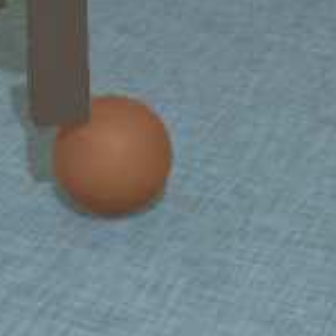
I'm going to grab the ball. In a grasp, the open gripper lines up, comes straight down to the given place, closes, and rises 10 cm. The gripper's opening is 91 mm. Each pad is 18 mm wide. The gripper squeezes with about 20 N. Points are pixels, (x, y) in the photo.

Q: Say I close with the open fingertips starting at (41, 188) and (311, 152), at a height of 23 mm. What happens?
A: A finger catches its edge, and pushes it aside.
